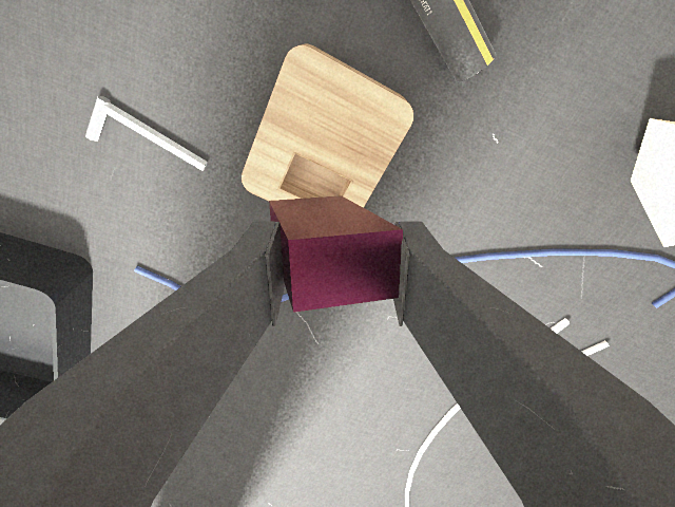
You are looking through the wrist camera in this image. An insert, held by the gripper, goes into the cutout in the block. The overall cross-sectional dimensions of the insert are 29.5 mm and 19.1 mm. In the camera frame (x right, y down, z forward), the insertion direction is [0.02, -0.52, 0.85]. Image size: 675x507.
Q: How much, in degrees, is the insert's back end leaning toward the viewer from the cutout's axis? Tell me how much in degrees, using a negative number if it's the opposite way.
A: +17

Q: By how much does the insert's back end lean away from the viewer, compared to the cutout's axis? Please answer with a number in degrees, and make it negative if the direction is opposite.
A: -17
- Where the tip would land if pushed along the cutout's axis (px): (314, 187)
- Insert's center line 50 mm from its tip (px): (337, 257)
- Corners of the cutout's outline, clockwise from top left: (294, 154), (351, 181), (333, 214), (279, 189)
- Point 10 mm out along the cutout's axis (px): (313, 193)
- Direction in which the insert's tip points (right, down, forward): [-0.25, -0.29, 0.93]

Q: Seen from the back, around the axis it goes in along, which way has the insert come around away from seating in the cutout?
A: Counterclockwise

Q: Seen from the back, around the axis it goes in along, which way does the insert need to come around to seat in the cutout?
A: Clockwise

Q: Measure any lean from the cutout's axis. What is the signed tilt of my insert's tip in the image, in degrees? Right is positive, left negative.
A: -12°
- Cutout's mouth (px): (315, 185)
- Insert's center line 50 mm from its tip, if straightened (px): (292, 297)
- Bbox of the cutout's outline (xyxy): [279, 154, 351, 214]
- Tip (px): (307, 221)
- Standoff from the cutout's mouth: 38.0 mm
